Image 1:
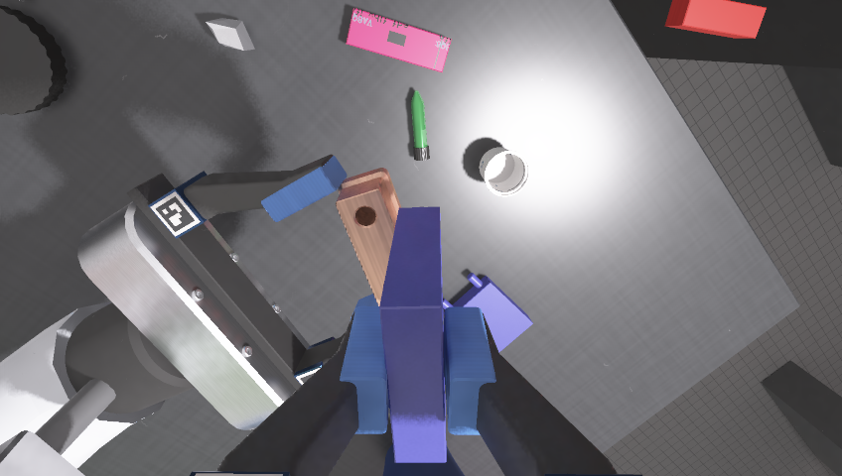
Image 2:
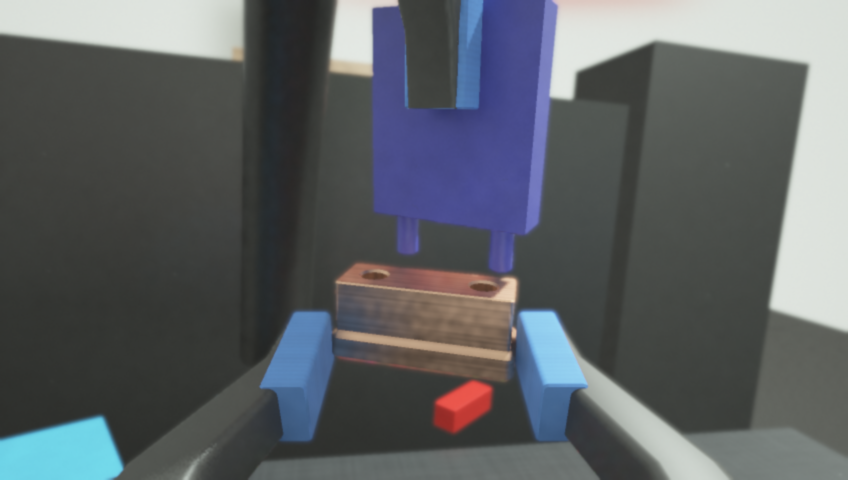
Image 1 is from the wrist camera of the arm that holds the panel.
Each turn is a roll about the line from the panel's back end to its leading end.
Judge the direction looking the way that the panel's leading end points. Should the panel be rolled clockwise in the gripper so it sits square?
yes
